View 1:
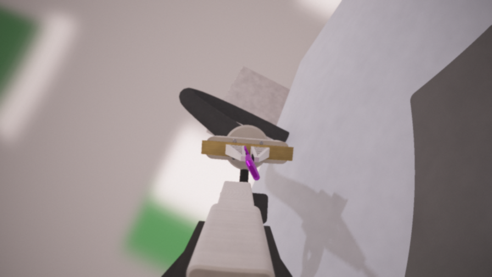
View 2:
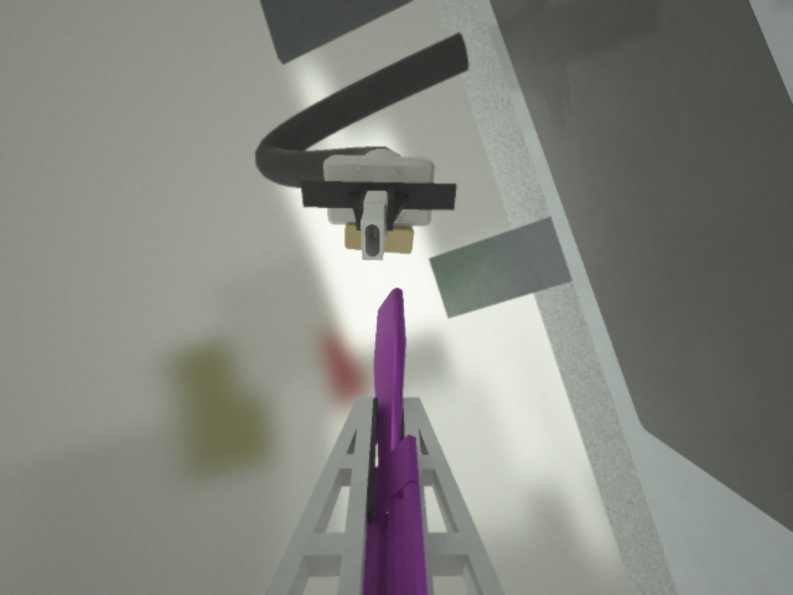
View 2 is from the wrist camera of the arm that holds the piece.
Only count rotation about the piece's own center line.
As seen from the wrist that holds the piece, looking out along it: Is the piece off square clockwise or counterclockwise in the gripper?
Clockwise

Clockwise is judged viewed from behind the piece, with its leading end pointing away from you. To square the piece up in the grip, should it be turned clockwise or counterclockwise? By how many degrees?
32° counterclockwise

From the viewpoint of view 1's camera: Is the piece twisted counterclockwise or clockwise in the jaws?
Counterclockwise

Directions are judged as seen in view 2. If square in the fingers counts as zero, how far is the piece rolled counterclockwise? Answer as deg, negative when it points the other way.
-32
